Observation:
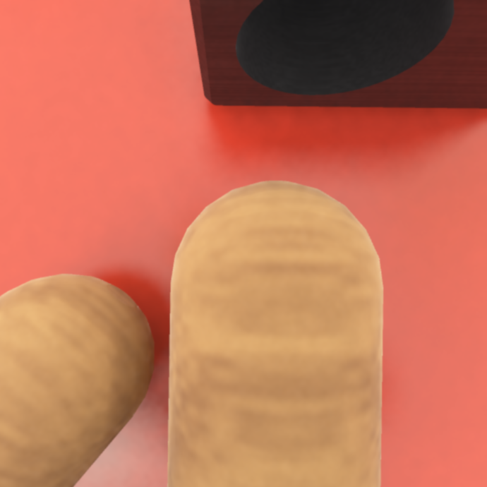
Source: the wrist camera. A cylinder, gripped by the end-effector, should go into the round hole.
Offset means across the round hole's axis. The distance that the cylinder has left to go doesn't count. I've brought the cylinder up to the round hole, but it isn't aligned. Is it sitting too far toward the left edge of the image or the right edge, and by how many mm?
The left edge, 9.3 mm
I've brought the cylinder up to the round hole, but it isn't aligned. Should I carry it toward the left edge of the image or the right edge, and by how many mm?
The right edge, 9.3 mm
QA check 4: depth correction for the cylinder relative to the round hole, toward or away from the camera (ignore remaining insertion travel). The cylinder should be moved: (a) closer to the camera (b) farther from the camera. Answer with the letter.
b
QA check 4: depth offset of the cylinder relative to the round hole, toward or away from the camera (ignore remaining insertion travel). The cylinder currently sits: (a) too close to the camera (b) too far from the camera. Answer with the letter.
a
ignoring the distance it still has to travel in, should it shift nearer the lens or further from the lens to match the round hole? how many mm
further from the lens, 2.7 mm
